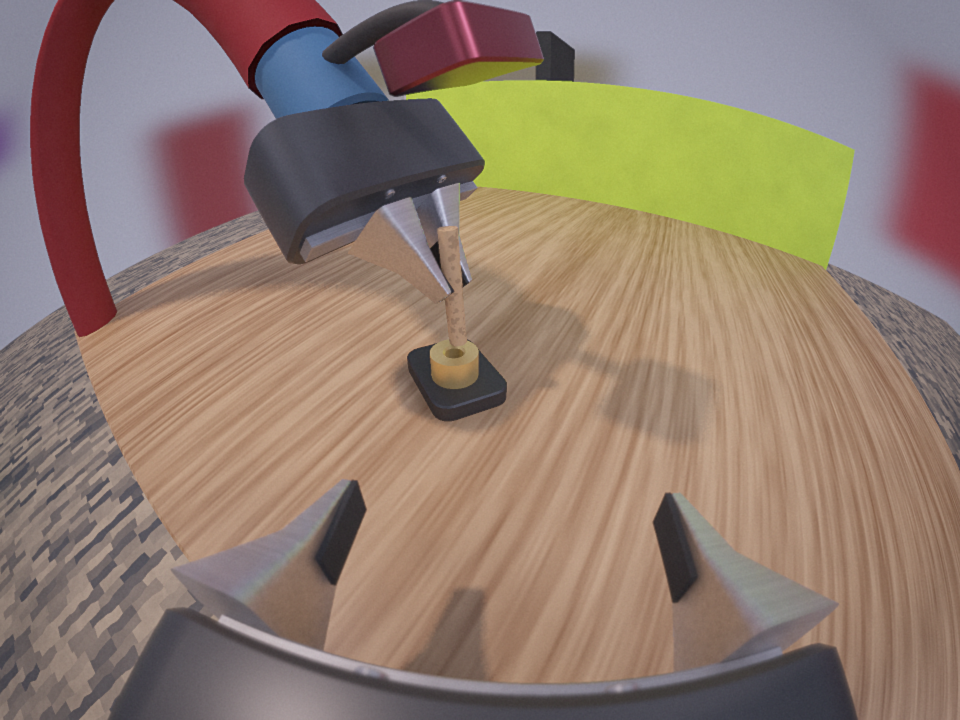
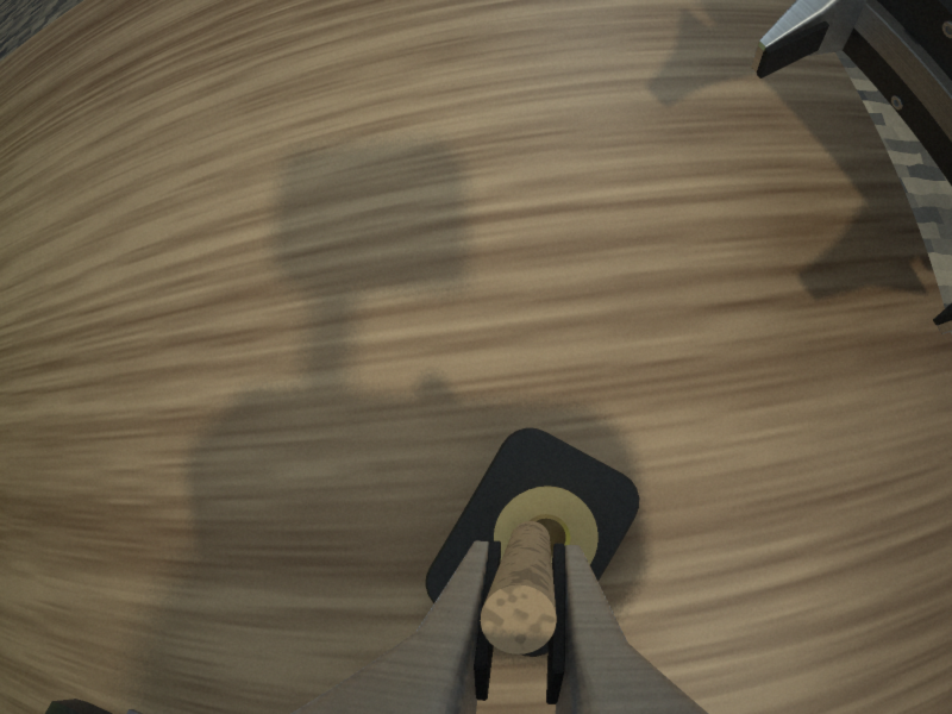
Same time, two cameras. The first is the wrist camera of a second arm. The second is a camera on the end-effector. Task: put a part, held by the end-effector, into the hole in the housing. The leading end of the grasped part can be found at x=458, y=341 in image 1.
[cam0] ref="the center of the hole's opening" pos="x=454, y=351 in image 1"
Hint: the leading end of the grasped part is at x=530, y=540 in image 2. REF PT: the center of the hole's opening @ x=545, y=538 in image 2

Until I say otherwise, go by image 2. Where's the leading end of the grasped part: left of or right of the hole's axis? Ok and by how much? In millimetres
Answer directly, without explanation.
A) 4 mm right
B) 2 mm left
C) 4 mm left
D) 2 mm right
C

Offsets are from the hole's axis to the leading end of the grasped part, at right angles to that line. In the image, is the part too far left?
Yes

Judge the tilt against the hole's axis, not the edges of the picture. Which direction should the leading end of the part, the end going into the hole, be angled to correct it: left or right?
right

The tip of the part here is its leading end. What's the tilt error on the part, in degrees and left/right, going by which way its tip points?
2° left

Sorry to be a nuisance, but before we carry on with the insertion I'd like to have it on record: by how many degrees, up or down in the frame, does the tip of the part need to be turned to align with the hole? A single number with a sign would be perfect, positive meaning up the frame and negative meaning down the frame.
-3°

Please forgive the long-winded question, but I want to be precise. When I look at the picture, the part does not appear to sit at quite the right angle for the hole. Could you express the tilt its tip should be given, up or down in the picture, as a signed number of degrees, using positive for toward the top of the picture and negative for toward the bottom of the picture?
-3°
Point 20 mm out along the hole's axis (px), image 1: x=452, y=318
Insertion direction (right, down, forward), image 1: [0.00, 0.82, 0.58]
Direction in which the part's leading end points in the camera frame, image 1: [0.06, 0.82, 0.57]
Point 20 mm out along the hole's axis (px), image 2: x=543, y=549
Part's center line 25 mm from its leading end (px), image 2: x=527, y=561
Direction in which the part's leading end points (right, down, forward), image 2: [0.12, 0.18, 0.98]
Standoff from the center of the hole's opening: 5 mm
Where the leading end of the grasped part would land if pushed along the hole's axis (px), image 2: x=531, y=538
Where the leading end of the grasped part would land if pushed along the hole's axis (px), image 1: x=458, y=348

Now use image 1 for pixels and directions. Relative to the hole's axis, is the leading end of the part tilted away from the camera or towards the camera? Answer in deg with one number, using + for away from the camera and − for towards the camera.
0
